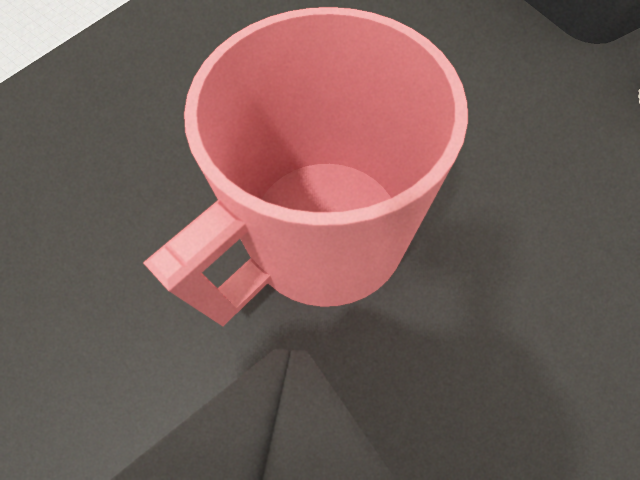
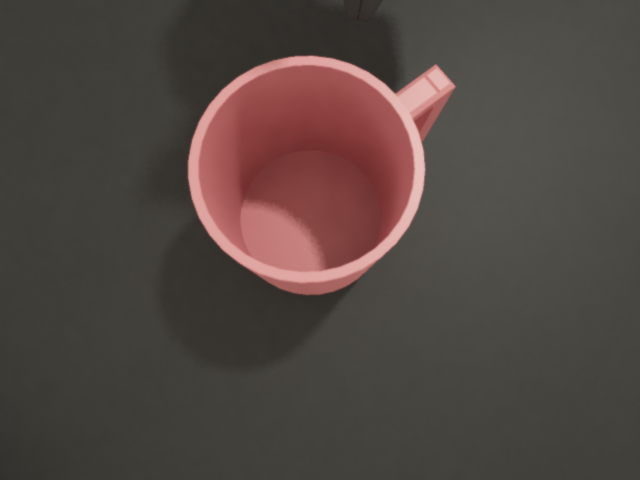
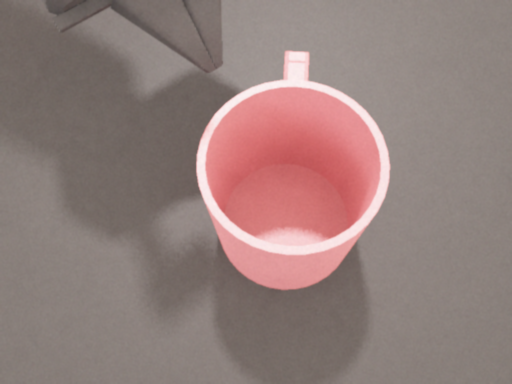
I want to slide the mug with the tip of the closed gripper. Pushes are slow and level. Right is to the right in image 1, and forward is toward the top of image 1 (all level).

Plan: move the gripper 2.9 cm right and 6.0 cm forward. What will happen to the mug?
It slides, and turns counterclockwise by about 30° (seen from above).

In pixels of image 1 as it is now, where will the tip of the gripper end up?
[386, 163]

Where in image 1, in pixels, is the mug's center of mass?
[316, 199]

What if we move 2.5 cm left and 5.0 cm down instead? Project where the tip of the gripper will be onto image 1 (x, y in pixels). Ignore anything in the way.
[240, 369]

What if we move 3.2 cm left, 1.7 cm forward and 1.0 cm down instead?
[190, 302]

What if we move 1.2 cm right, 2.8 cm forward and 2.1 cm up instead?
[336, 224]

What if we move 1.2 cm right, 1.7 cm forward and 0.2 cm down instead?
[336, 293]
